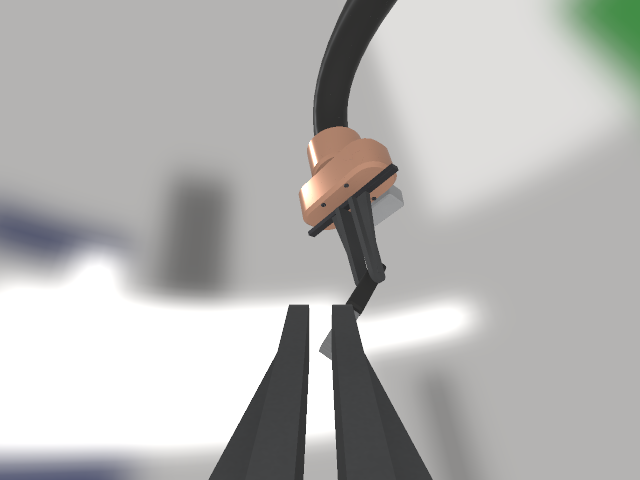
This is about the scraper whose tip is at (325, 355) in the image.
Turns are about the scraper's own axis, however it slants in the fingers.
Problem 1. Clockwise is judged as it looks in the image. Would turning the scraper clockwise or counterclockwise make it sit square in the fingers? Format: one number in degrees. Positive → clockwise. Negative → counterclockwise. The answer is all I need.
19.5
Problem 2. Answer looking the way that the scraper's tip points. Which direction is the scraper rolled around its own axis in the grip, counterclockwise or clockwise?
Clockwise
